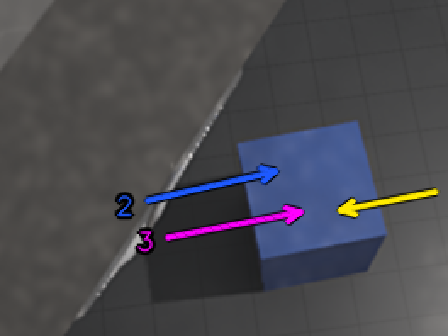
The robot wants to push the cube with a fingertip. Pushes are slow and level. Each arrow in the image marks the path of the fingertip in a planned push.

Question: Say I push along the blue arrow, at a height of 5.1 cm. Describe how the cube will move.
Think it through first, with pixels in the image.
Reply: The push goes from (147, 200) to (275, 171).
In the image, it goes mostly right.
The center of mass is at (307, 212). Projected to the push's height, it's at (309, 195).
The push's line passes above the center of mass.
Pushing right, above the center of mass, turns it clockwise.
Answer: It slides, and turns clockwise by about 25° (seen from above).
